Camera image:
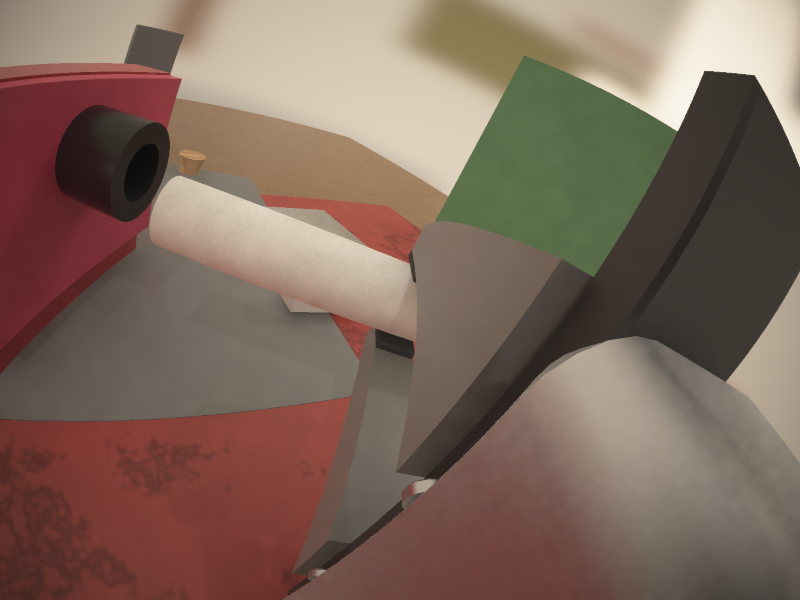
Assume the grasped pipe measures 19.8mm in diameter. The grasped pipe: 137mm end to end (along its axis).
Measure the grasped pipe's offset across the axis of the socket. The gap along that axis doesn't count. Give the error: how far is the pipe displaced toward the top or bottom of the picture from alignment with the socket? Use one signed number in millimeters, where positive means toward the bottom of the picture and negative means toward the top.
+7.3 mm
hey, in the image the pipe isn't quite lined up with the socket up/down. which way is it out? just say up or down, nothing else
down
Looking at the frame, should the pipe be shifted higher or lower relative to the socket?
Higher
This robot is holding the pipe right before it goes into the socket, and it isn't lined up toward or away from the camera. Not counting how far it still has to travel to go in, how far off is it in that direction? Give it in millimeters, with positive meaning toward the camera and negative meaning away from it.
+14.4 mm
